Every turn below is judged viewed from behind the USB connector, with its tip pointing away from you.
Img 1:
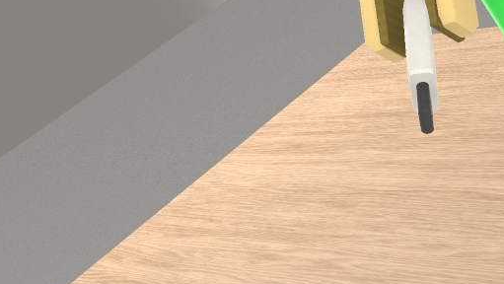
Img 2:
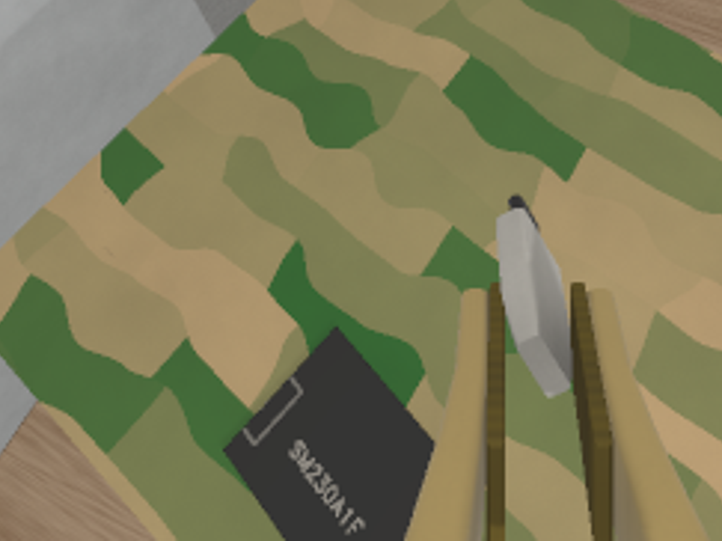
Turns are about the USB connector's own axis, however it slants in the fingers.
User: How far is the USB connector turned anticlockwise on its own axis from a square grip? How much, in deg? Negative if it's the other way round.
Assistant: 27
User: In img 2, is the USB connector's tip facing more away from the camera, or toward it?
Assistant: away
